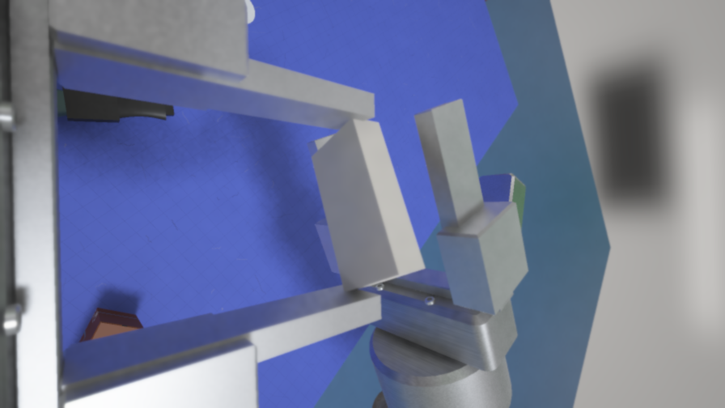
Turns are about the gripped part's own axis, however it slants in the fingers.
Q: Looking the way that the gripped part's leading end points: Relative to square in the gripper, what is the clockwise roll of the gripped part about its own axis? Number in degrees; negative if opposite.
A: -21
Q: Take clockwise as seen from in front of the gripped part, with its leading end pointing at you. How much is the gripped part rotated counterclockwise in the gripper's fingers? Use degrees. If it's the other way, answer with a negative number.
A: -21
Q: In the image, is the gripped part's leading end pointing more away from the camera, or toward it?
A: away
